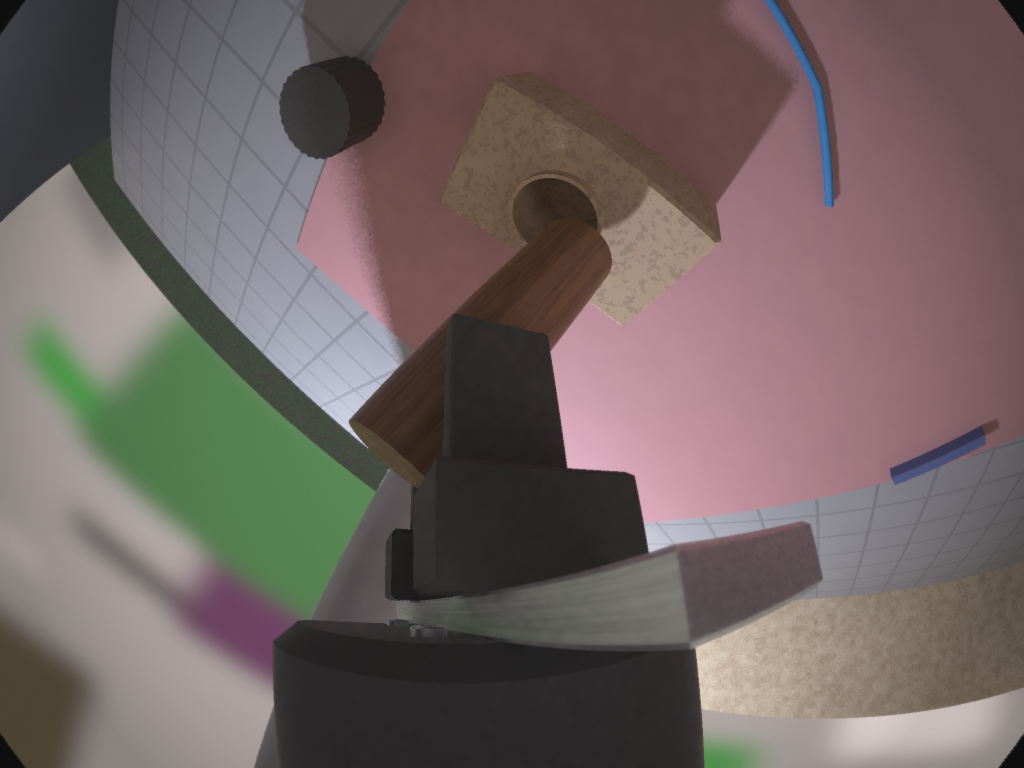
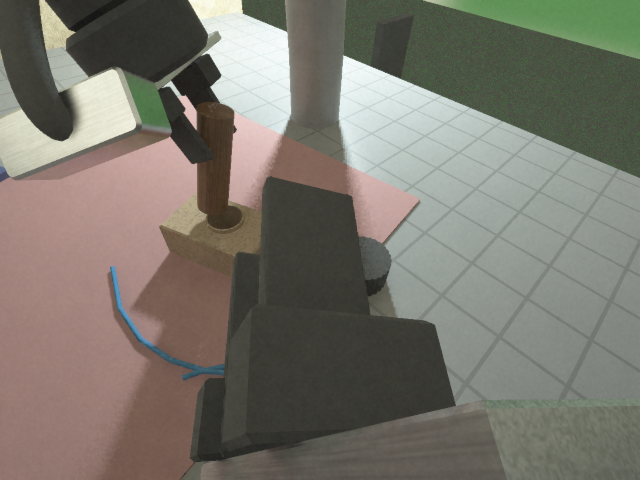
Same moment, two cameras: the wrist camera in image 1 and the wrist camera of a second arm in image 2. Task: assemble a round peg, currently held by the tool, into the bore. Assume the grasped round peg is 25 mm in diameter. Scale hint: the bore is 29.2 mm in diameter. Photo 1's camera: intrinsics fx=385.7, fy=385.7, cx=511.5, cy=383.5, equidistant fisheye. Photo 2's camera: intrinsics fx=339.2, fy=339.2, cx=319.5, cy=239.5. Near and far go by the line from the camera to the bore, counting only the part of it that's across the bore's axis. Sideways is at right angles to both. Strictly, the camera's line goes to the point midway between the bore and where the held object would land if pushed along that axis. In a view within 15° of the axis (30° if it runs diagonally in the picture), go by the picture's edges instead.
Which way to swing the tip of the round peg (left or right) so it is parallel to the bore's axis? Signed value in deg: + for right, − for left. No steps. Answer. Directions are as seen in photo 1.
-9.2
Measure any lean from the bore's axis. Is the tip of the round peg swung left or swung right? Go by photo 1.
It's swung right.
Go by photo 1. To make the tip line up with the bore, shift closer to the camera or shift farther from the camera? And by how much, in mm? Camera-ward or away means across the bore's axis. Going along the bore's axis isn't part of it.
closer, 3 mm
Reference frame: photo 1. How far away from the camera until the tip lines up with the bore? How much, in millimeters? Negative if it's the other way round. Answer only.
-3
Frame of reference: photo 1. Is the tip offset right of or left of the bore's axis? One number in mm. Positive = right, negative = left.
12
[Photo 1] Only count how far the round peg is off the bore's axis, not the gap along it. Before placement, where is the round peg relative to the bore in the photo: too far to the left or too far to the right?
It's too far to the right.
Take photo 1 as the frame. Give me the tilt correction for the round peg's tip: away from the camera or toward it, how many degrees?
Away from the camera, 7.4°
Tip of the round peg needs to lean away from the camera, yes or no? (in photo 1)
Yes
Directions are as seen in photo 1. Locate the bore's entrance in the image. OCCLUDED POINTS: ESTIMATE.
(553, 218)
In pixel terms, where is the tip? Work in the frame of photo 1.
(575, 253)
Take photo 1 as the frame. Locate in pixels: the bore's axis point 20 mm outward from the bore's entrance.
(533, 246)
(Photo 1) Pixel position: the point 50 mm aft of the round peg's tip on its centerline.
(484, 354)
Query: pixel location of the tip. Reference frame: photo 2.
(212, 205)
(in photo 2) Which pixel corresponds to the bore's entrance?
(224, 216)
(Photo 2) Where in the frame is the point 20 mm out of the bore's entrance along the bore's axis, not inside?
(220, 199)
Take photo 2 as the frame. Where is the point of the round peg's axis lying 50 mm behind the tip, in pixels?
(214, 153)
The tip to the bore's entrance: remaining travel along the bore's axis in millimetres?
7 mm
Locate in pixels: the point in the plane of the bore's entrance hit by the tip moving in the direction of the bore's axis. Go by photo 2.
(214, 211)
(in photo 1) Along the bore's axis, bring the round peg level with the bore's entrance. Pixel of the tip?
(580, 244)
